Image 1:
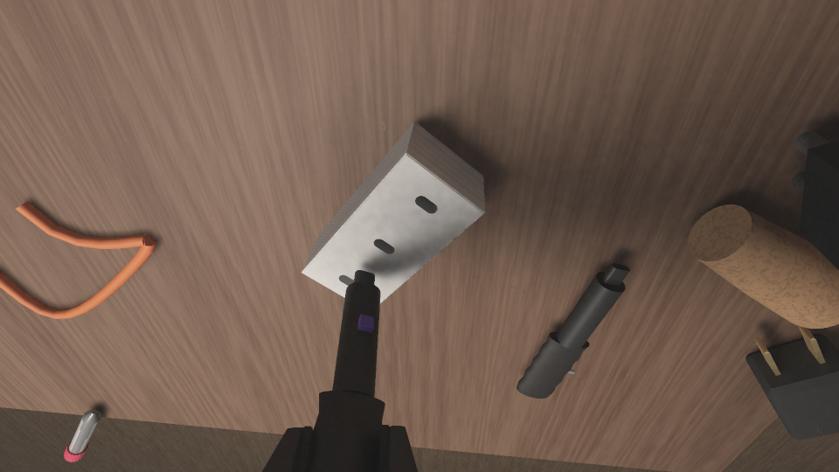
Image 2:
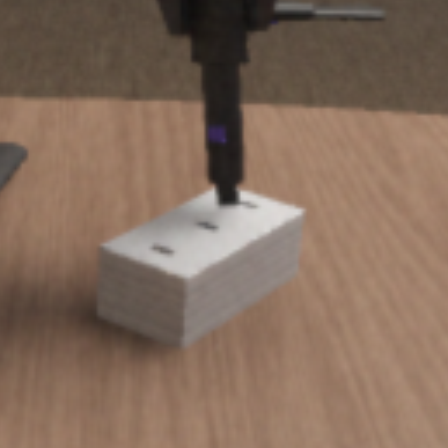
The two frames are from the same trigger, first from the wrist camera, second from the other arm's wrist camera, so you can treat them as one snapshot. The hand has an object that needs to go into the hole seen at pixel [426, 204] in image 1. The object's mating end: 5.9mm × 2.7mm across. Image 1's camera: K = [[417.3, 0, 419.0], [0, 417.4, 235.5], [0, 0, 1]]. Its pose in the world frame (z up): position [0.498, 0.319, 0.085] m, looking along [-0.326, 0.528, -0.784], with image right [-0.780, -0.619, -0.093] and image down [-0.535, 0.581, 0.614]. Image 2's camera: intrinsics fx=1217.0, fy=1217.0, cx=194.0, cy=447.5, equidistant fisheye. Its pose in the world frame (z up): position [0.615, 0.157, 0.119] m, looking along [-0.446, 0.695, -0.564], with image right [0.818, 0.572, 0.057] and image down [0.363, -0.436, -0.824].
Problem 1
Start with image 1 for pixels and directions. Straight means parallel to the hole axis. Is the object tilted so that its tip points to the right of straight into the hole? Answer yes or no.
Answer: no

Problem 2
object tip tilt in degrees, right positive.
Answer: -7

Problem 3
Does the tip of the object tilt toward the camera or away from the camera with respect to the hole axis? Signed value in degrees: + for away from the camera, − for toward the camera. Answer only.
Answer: -4

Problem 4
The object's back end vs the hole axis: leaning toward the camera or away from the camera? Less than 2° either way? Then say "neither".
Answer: away

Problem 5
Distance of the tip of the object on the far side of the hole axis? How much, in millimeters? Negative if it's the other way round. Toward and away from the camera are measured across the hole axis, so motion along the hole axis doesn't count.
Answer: 27

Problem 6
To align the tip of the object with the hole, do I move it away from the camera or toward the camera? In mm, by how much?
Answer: 27 mm toward

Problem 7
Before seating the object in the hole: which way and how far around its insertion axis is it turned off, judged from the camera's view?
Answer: counterclockwise 14°

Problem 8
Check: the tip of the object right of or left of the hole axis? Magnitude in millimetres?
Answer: 12 mm left
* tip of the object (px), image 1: (365, 274)
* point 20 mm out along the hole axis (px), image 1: (419, 256)
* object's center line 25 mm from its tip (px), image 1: (357, 351)
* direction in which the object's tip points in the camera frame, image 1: [-0.02, -0.69, 0.72]
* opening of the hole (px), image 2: (162, 250)
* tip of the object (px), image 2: (228, 204)
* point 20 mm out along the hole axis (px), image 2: (166, 171)
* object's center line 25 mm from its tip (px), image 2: (222, 109)
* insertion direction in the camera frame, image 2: [-0.06, 0.82, 0.56]
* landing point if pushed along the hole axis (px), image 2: (227, 212)
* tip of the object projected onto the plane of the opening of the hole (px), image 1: (366, 269)

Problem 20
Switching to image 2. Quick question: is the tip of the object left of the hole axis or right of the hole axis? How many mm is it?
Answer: 15 mm right

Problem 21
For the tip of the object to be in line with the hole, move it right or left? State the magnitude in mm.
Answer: 15 mm left
